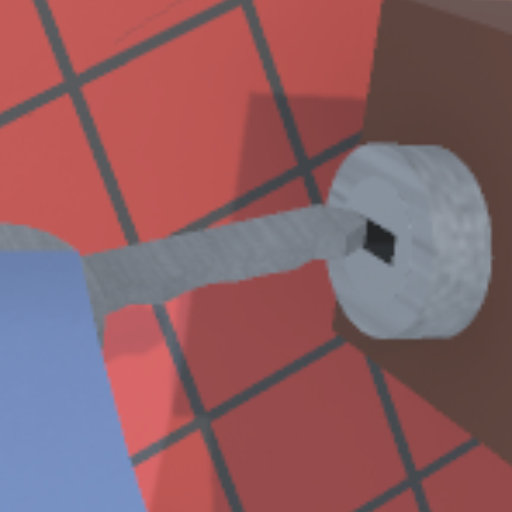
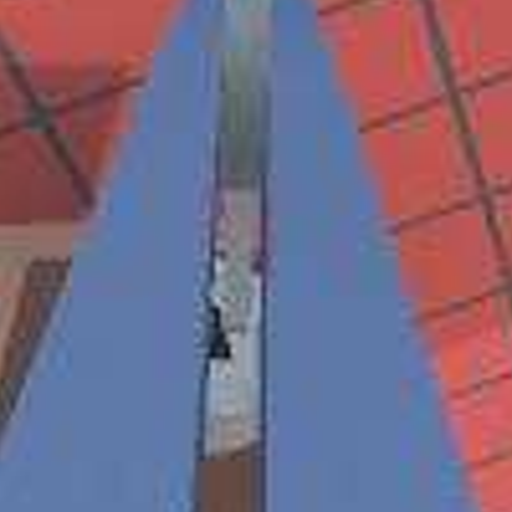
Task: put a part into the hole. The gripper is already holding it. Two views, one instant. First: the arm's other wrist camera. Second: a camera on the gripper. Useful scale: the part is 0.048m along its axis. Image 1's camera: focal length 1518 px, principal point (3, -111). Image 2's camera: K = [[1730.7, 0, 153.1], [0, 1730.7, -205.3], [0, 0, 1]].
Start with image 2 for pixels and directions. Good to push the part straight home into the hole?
Not yet. Tilt the part's rear end 11° to the right and 6° away from the viewer, pivoting on its leading end. Twist it 16° anticlockwise, as seen from its rear end. Shift the part 2.0 mm to the left. Then guide it straight in.
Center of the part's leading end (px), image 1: (361, 227)
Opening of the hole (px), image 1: (375, 239)
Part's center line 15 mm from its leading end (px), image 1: (220, 259)
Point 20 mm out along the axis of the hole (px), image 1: (191, 236)
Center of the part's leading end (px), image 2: (235, 325)
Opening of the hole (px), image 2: (211, 332)
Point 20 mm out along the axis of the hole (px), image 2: (260, 203)
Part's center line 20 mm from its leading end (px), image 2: (240, 198)
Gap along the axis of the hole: 2.7 mm
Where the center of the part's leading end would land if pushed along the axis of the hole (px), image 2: (229, 342)
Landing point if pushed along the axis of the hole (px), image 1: (385, 228)
